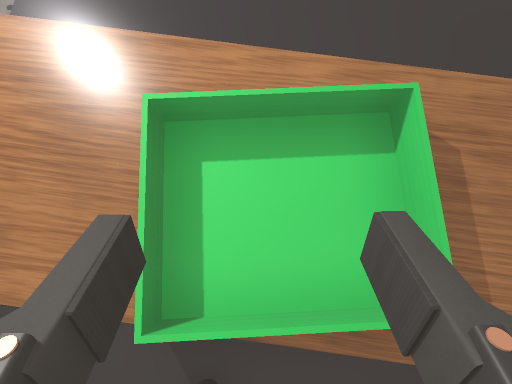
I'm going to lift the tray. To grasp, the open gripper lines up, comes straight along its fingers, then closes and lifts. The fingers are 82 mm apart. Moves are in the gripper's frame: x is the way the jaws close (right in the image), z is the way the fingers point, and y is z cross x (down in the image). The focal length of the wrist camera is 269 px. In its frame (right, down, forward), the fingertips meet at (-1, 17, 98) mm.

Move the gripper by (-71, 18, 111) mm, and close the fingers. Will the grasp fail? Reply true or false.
false
